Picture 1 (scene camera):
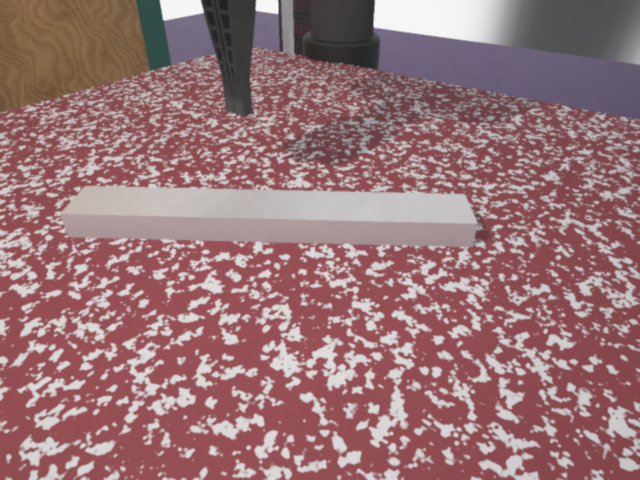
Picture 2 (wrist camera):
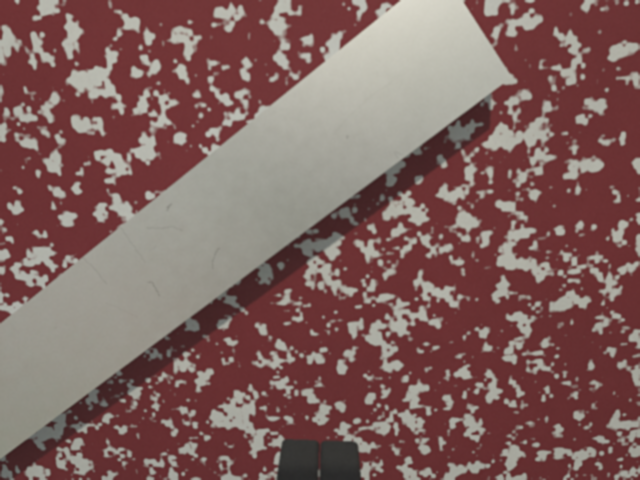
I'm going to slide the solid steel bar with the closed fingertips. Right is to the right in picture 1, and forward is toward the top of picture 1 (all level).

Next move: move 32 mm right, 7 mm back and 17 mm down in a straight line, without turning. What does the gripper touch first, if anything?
Nothing
